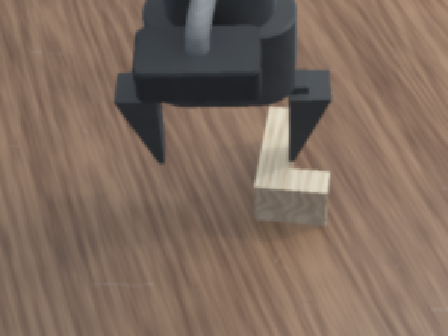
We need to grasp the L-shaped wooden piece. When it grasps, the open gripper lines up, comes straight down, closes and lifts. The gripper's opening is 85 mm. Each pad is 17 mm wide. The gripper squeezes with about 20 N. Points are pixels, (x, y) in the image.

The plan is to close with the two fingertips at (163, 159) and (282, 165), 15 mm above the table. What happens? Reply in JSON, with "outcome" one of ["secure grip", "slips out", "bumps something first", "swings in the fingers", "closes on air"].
{"outcome": "bumps something first"}
